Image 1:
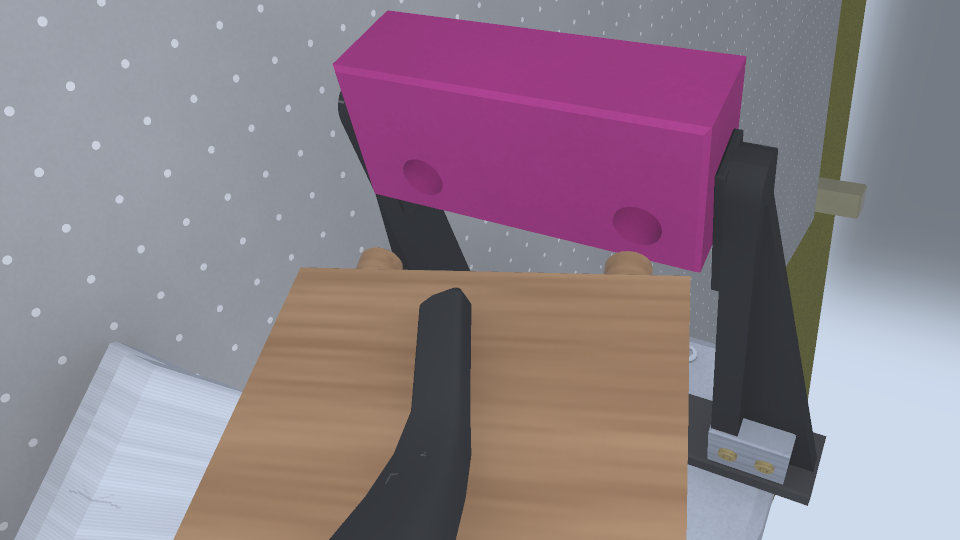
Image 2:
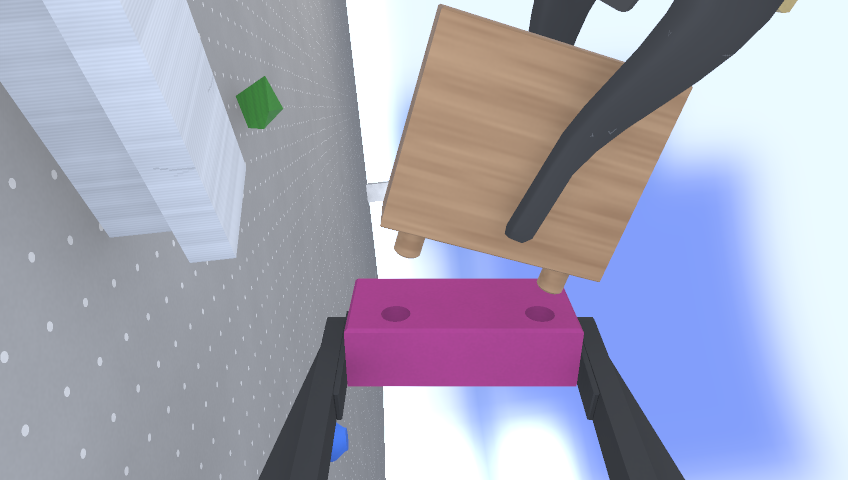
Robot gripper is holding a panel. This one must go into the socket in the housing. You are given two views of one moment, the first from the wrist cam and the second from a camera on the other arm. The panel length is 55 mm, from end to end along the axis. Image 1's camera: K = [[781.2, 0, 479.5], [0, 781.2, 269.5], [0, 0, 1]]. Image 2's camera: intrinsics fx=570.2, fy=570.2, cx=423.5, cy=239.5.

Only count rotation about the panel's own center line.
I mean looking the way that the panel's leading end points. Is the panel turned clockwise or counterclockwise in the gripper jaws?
Clockwise

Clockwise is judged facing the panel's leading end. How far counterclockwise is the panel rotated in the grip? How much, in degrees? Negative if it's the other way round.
16.6

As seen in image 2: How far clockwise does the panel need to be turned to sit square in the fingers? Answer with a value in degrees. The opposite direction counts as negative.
-16.6

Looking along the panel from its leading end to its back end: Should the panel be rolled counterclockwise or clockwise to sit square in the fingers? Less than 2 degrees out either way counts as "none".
Clockwise
